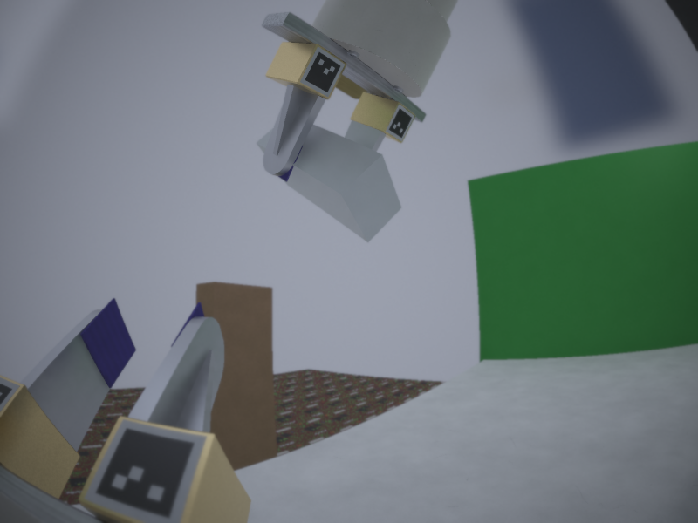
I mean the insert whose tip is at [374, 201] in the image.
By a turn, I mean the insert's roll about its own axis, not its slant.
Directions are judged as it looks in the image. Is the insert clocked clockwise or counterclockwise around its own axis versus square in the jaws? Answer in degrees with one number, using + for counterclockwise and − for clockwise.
-30
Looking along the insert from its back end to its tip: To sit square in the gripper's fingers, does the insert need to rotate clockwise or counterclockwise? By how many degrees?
30° clockwise
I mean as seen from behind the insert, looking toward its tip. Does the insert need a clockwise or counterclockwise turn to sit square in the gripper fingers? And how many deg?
30° clockwise
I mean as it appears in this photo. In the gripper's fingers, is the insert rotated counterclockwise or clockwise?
Clockwise
